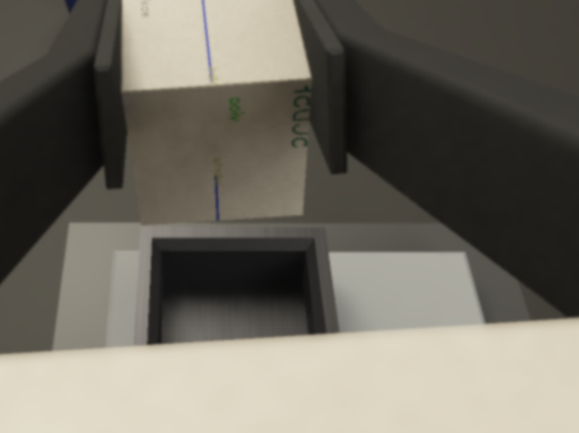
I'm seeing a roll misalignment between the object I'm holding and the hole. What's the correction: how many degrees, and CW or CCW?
4° CW
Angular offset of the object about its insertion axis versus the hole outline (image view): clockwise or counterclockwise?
counterclockwise
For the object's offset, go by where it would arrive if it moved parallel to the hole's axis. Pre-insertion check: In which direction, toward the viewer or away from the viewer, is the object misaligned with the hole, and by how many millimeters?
Away from the viewer, 2 mm
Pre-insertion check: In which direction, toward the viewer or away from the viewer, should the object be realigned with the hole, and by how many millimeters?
Toward the viewer, 2 mm
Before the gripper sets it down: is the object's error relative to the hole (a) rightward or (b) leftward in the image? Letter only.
b
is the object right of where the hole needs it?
no
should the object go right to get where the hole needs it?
yes
